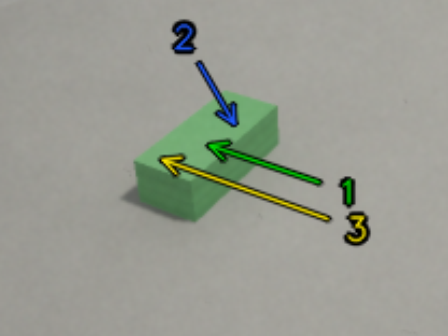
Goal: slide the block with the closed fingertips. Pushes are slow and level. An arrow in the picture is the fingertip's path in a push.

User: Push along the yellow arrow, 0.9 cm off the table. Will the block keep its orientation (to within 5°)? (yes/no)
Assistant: no
